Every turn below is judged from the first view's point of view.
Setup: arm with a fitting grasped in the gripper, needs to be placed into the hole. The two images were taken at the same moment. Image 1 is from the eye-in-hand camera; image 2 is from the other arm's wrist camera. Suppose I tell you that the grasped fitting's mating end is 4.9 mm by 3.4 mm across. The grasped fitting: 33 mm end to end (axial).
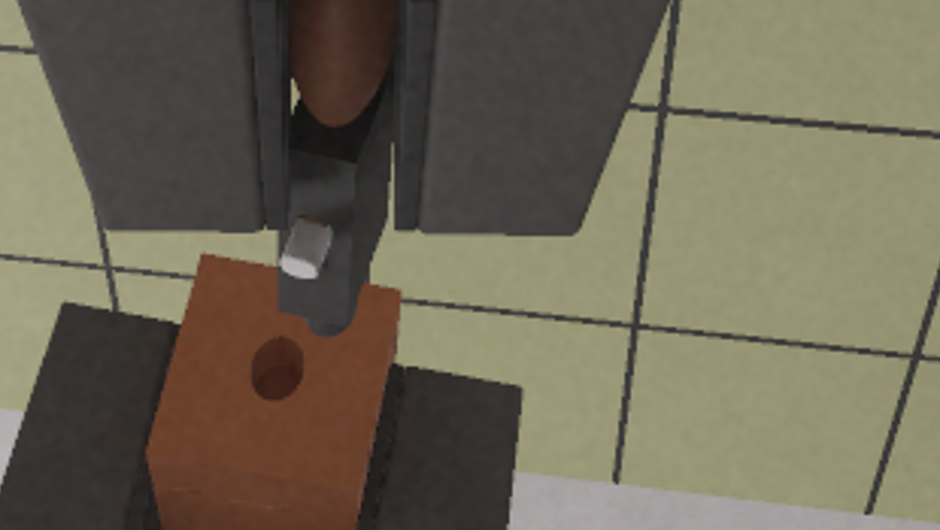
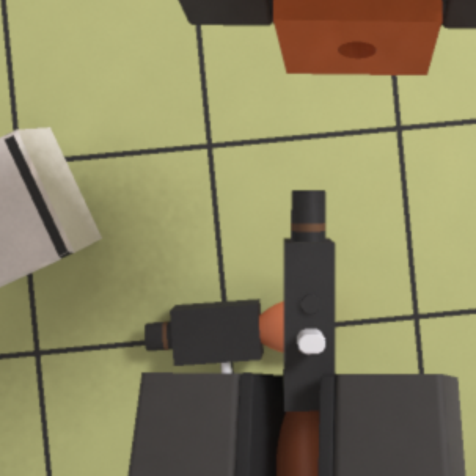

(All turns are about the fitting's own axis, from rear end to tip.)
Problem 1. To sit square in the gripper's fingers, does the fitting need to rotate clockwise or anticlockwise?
Anticlockwise
